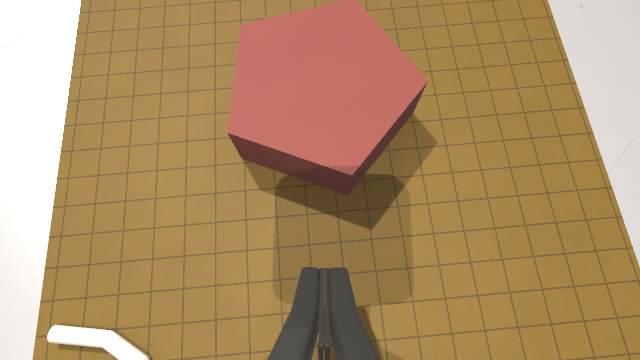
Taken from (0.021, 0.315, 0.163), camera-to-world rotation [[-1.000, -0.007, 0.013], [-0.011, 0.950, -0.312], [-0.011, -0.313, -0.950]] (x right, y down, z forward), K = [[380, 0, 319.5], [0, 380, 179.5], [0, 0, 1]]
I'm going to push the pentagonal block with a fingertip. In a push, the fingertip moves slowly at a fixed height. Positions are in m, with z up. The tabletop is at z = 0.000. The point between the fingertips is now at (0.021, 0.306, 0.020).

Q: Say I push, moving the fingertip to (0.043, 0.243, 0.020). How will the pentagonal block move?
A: It slides, and turns clockwise by about 15° (seen from above).

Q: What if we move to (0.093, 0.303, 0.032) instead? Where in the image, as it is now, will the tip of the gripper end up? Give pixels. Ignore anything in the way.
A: (111, 265)

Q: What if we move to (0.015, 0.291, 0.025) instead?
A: (341, 234)

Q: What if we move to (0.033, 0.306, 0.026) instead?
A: (290, 278)
